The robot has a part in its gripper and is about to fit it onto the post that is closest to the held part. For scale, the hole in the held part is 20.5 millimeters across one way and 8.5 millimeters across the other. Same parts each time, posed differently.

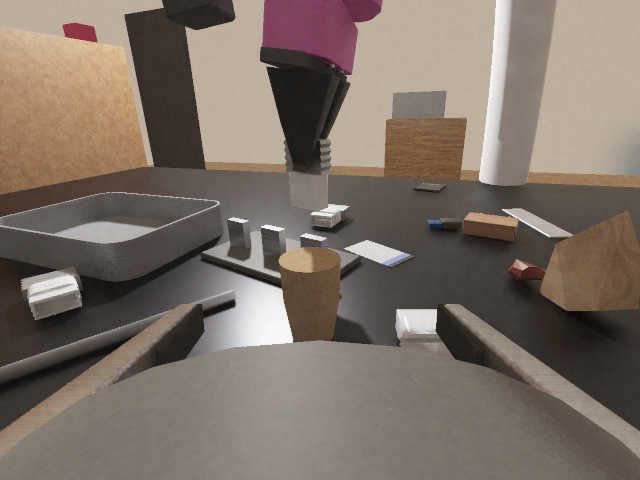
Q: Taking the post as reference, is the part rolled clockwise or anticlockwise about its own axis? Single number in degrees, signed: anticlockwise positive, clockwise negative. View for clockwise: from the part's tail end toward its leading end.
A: -2
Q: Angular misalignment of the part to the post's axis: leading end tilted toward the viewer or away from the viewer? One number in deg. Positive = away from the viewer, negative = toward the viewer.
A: 0
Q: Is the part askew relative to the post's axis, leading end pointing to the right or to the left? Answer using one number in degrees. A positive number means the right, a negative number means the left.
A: 0
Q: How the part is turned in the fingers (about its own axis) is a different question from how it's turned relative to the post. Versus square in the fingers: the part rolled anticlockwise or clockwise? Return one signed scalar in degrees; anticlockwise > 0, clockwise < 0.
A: -25

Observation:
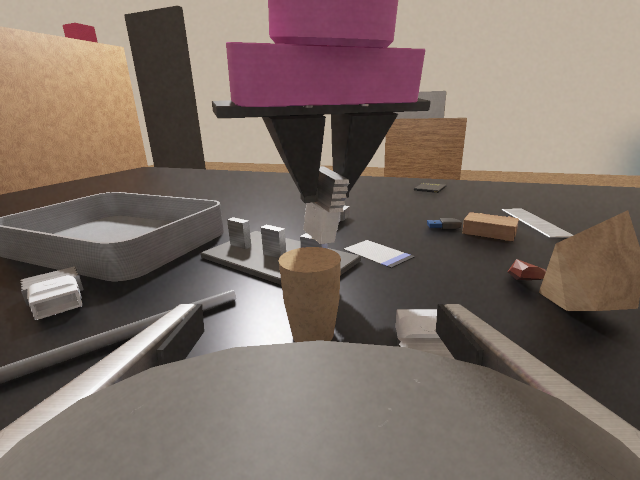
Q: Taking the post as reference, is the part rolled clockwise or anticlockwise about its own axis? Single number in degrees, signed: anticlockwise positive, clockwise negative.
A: -23
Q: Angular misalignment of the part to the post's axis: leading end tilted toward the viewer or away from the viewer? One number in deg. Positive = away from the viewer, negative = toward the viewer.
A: 5
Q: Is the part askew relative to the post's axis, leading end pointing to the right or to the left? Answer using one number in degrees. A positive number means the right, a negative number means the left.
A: -10
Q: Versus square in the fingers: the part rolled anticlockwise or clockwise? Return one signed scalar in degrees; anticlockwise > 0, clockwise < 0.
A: 10

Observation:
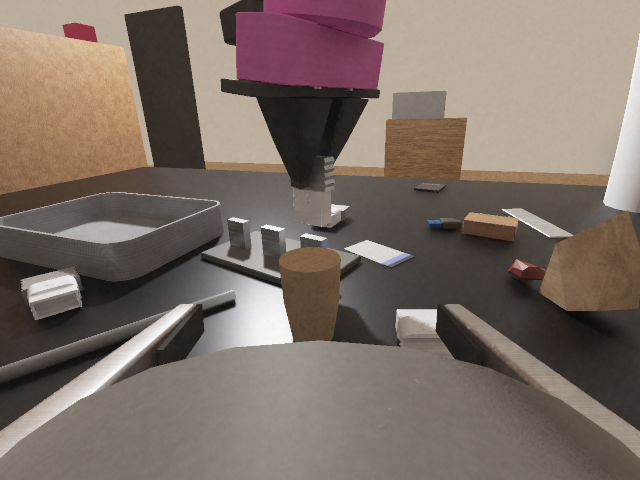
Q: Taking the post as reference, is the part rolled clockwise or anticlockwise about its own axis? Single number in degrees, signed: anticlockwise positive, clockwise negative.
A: 0
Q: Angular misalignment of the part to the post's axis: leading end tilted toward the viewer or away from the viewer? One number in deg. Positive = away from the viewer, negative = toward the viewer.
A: 0
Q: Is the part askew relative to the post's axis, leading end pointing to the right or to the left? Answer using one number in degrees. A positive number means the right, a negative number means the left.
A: 0
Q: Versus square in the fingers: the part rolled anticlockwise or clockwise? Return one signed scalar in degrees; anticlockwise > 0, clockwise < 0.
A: 0

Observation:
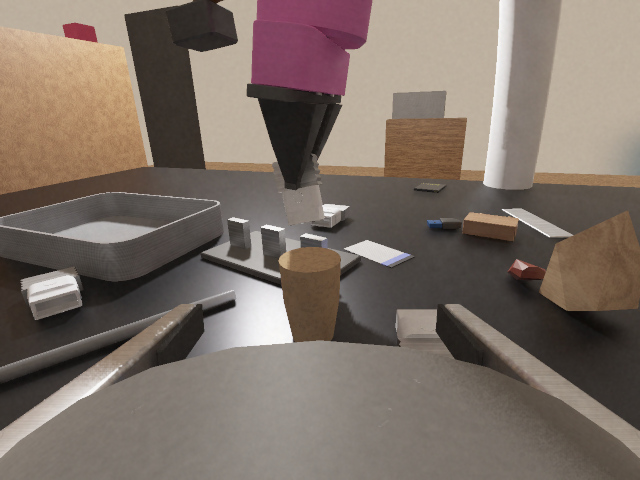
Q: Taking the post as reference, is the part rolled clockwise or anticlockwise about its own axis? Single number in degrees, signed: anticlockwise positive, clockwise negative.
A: 20
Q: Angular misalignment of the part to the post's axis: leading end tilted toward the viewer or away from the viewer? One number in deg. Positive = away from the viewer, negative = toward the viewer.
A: -14
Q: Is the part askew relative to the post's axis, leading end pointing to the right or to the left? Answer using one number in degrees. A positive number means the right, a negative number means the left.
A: 9
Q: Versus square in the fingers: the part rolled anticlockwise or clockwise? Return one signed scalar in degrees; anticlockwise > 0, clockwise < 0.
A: 1

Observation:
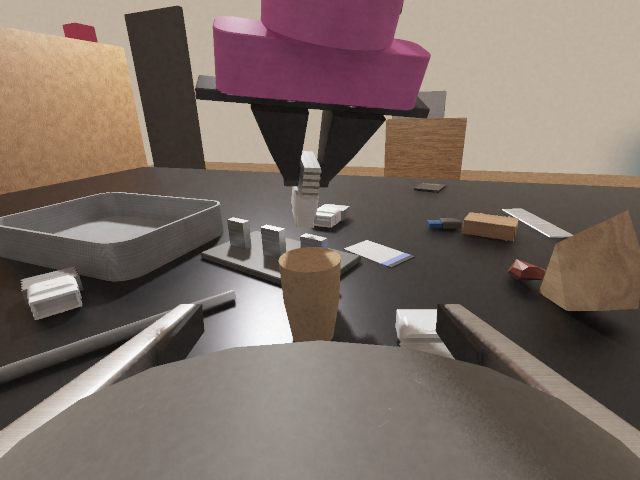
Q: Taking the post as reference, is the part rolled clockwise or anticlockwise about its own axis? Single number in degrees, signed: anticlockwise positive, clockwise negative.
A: -43
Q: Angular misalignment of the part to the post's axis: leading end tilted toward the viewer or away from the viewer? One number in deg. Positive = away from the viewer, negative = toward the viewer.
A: 14
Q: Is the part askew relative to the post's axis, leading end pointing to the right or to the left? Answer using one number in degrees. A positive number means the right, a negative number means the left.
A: -8
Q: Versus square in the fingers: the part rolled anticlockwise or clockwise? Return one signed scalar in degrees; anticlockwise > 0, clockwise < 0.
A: 1
